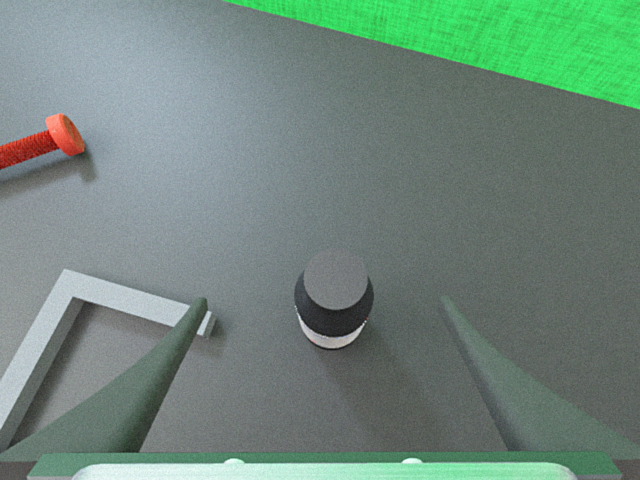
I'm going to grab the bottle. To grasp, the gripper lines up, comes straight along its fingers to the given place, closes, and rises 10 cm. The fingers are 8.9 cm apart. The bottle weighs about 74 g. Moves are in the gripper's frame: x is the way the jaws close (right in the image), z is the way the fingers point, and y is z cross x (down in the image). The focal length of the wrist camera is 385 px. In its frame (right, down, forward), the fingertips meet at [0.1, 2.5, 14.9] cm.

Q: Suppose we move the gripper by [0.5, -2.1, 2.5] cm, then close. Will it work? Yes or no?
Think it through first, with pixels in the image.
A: Open fingertips: [229, 230] and [437, 229]
Their height above the table: 10.6 cm
Way in: clear.
Between the pads: nothing. They close 1.3 cm to the side of it.
Answer: No

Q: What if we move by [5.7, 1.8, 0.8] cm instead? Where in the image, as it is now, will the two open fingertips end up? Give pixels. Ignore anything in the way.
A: [350, 329] and [561, 328]

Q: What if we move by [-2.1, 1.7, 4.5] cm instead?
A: [194, 285] and [368, 284]
